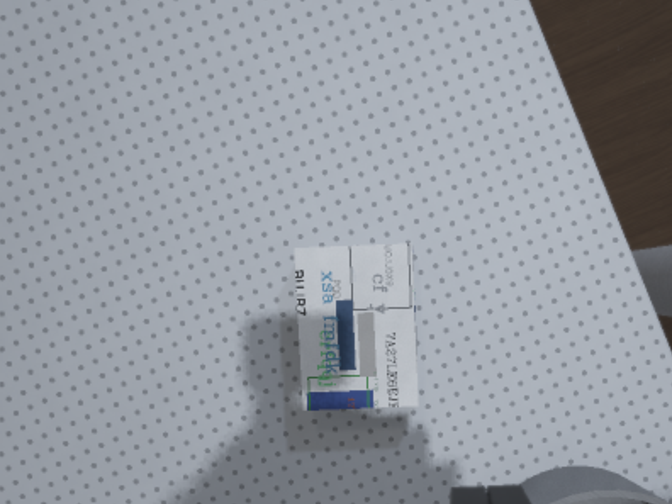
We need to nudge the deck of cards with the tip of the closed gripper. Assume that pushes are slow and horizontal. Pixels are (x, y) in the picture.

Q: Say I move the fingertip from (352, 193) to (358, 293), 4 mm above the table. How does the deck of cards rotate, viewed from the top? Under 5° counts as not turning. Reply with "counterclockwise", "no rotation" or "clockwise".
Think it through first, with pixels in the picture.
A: In the picture, it goes mostly down.
The center of mass is at (359, 326).
The push's line passes through the center of mass.
Pushing down, through the center of mass, slides it with almost no turn.
Answer: no rotation
